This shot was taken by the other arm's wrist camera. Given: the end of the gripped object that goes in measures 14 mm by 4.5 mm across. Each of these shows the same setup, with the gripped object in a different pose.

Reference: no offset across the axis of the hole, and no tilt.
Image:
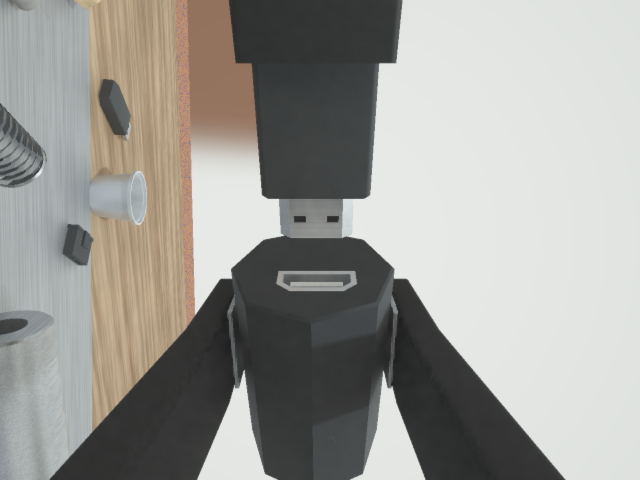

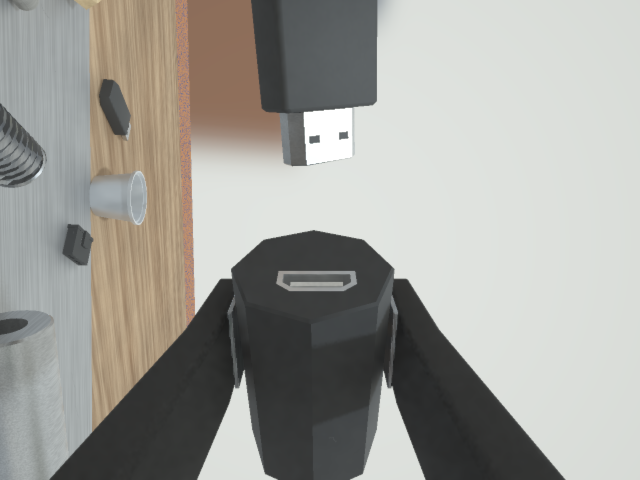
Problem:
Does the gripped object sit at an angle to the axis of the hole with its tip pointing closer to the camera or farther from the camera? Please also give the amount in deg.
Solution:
closer, 7°
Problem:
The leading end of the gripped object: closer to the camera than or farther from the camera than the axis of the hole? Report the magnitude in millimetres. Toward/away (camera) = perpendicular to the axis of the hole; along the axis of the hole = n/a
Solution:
farther, 1.4 mm
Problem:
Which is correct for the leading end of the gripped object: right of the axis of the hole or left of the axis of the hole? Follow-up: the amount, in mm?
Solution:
right, 1.3 mm
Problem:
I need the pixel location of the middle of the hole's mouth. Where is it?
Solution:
(316, 280)
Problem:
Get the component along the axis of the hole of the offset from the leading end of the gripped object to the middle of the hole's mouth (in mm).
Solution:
25.7 mm

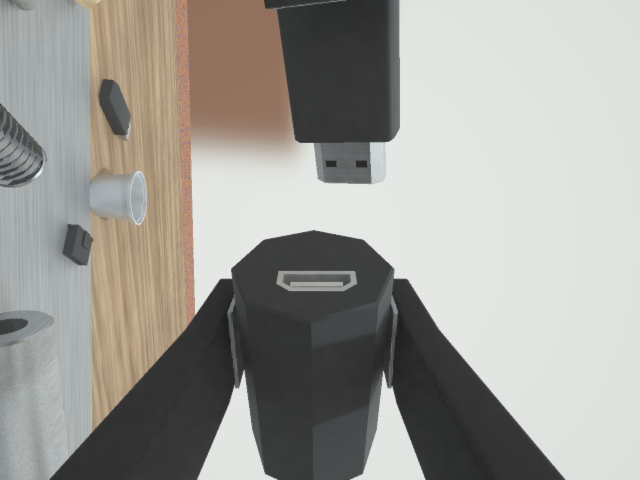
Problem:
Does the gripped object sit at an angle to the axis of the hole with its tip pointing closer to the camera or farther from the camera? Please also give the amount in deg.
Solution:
farther, 1°
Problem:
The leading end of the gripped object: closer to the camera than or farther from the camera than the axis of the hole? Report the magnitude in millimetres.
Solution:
farther, 8.7 mm
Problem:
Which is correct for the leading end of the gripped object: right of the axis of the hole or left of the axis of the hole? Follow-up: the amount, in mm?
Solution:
right, 6.7 mm
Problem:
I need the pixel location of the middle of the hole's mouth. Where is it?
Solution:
(316, 280)
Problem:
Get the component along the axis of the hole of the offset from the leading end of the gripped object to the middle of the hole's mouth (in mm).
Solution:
19.4 mm
